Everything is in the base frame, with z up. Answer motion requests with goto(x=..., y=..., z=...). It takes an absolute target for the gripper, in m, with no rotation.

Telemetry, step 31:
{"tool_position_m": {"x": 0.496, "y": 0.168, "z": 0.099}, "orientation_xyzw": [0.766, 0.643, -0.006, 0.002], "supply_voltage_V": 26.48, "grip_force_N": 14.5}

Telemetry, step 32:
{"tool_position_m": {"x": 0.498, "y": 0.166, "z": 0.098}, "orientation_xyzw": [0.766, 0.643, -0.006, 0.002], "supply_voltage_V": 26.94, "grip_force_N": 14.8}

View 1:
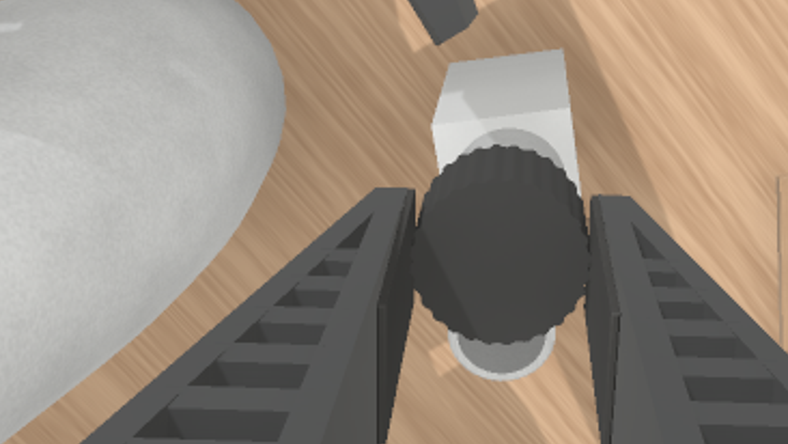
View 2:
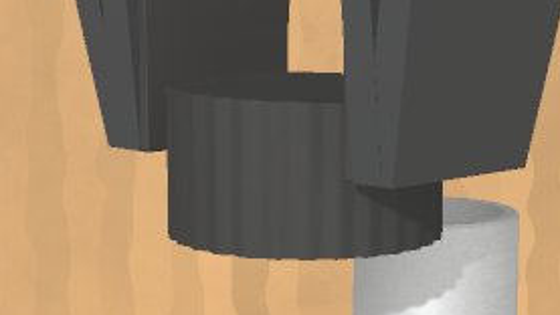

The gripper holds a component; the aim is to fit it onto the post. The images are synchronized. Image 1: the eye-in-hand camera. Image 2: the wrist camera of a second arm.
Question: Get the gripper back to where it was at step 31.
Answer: goto(x=0.496, y=0.168, z=0.099)
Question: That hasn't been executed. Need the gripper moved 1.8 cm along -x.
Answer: goto(x=0.480, y=0.166, z=0.098)
